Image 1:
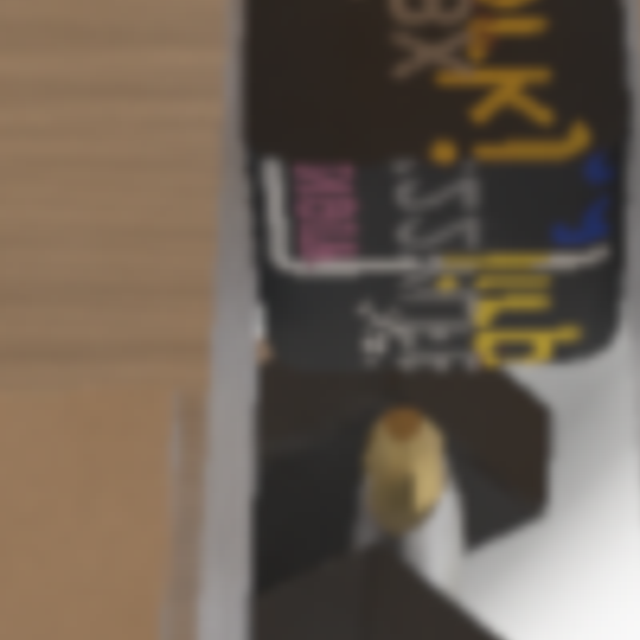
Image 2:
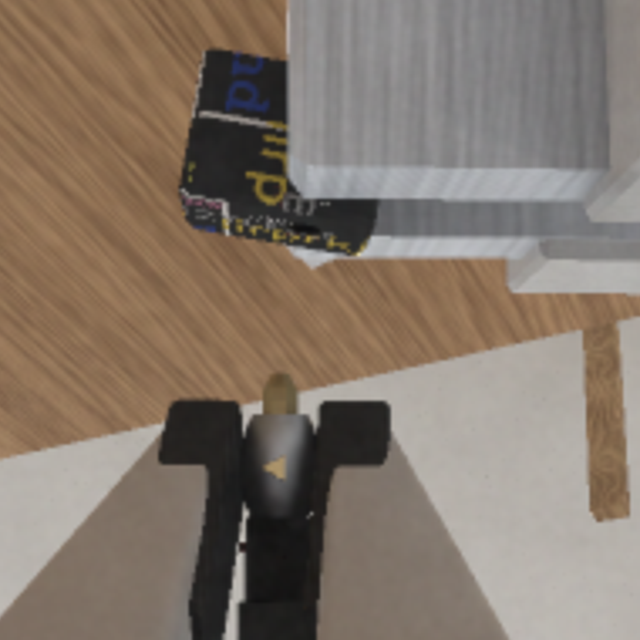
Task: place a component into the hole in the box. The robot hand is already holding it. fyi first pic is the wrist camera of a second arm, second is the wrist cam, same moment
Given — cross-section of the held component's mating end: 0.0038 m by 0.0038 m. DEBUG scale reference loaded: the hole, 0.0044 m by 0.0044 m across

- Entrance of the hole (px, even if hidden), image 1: (416, 232)
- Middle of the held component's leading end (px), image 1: (403, 424)
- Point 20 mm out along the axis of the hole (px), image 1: (424, 449)
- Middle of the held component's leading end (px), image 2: (280, 374)
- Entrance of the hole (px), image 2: (303, 229)
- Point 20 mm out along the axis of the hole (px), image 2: (276, 397)
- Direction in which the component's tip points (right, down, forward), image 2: [0.00, -0.99, 0.10]
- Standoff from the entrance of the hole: 17 mm
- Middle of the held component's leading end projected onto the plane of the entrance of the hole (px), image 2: (304, 227)
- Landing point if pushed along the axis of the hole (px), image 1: (394, 233)
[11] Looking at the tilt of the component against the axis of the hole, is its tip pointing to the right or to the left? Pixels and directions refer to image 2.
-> Left
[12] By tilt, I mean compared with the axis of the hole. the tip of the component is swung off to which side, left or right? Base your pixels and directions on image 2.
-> left
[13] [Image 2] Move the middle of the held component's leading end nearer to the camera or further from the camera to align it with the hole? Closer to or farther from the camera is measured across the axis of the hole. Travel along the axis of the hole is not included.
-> Further
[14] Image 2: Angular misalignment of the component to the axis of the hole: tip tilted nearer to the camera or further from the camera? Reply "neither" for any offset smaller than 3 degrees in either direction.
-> neither
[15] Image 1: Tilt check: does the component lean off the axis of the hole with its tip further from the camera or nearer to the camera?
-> Further
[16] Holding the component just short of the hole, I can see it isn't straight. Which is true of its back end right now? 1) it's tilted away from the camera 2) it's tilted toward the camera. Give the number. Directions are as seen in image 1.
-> 2
